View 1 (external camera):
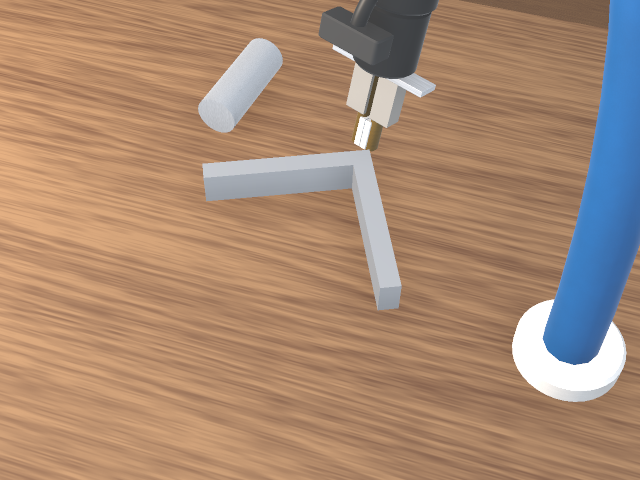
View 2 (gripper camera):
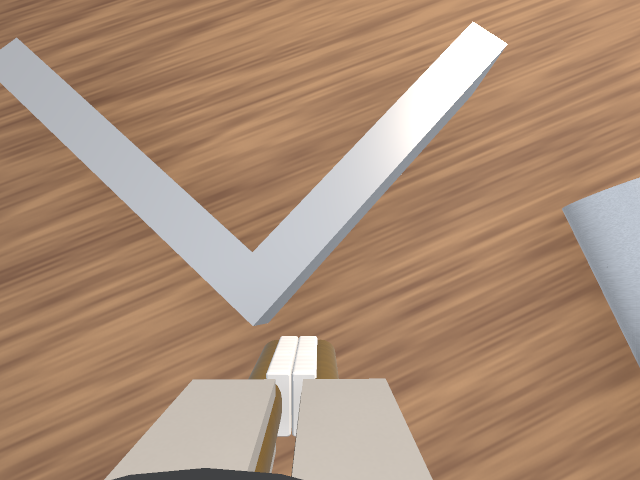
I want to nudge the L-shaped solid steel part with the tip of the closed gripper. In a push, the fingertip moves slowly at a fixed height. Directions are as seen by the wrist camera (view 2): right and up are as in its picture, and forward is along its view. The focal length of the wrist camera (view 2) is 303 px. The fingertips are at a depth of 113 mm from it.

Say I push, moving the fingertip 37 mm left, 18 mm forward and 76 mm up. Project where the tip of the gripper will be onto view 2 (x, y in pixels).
[216, 167]

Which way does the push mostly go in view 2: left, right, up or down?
up

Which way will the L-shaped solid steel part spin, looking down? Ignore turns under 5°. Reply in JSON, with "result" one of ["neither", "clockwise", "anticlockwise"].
{"result": "clockwise"}

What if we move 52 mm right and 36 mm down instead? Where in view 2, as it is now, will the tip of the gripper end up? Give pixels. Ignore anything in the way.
[438, 455]

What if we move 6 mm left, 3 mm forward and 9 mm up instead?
[283, 331]

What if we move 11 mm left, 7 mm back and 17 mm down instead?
[264, 417]
